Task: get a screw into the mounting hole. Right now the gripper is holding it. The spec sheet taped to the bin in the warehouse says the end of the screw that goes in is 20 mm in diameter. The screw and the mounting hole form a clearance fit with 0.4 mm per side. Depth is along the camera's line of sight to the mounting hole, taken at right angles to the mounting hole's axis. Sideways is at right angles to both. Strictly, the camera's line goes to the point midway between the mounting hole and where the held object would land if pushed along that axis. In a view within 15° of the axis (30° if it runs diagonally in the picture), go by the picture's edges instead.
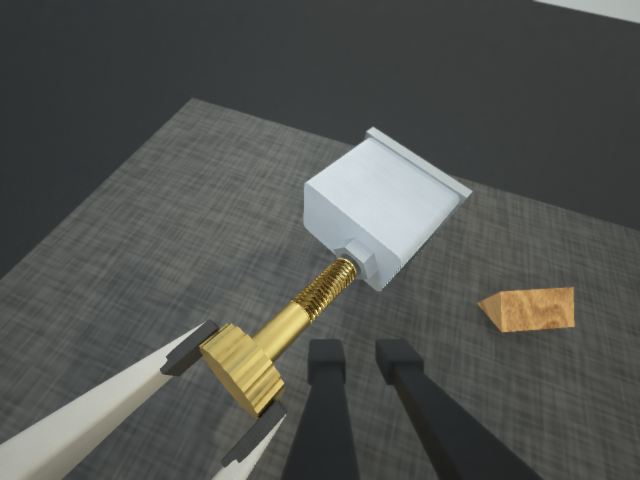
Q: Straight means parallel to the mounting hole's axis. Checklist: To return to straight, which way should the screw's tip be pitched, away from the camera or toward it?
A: The tip should be pitched 14° toward the camera.
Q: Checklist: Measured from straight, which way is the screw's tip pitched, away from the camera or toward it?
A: The tip is pitched 14° away from the camera.
